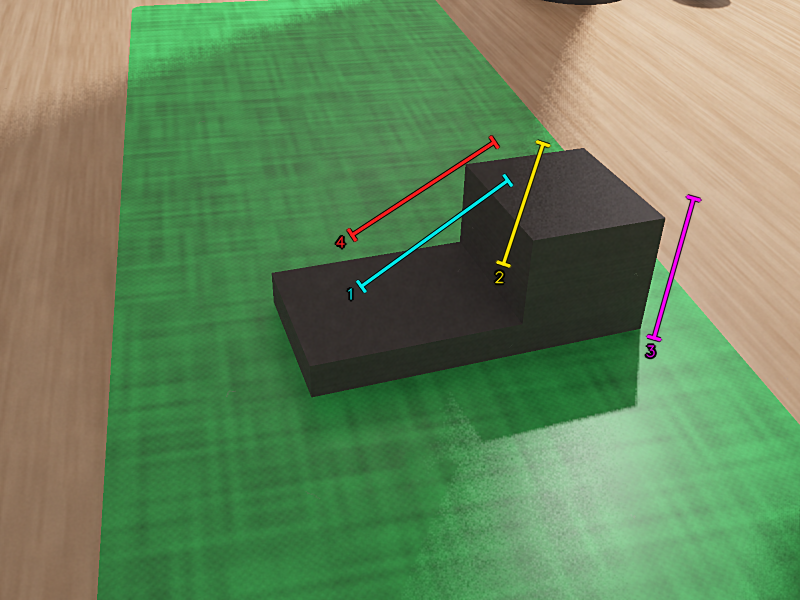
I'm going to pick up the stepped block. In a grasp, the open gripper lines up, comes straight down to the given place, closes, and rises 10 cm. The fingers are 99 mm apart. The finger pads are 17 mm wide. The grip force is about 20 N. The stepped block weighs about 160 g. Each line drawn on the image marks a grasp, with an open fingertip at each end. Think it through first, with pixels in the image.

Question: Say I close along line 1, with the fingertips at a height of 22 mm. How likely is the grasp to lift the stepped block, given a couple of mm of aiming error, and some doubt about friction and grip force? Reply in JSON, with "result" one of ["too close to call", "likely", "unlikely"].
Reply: Open fingertips: (361, 286) and (507, 180)
Way in: clear.
The fingers overlap it by 25 mm from their tips.
They meet a corner or a slope.
That's too steep for friction to hold.
Answer: {"result": "unlikely"}
